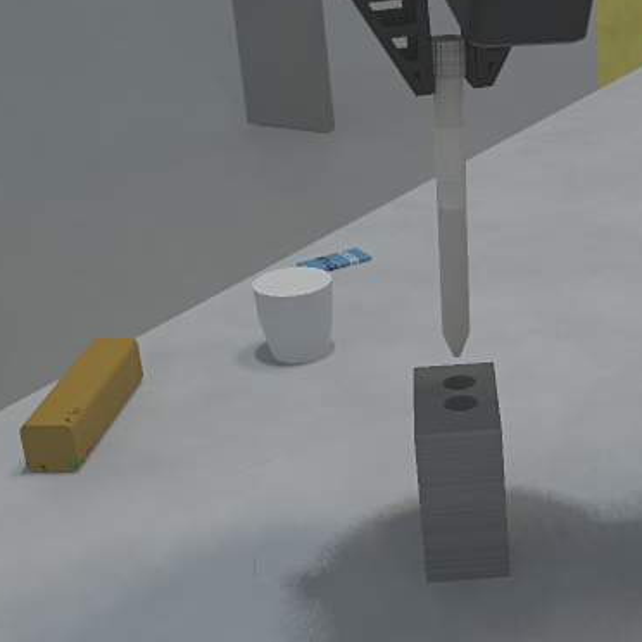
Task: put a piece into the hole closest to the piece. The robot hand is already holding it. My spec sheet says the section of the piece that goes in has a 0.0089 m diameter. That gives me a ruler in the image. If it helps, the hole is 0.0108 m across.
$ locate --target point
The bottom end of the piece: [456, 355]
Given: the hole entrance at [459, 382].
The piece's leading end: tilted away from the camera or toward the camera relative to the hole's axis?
Toward
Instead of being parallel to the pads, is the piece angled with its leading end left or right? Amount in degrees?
Left, 4°
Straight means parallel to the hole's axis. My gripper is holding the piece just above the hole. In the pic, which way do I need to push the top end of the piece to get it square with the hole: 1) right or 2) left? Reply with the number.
2
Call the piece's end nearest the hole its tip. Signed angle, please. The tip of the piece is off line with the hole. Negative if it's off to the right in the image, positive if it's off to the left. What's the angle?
2°
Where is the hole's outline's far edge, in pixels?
[458, 375]
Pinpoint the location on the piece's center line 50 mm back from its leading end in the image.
[451, 201]
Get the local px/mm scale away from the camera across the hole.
1.4
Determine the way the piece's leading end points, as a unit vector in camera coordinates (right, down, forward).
[0.01, 0.92, 0.39]
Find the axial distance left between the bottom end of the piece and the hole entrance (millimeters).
9.1 mm
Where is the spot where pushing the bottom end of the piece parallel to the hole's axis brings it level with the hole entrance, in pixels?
[458, 382]
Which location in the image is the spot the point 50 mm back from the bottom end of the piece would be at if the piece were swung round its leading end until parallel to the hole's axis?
[446, 204]
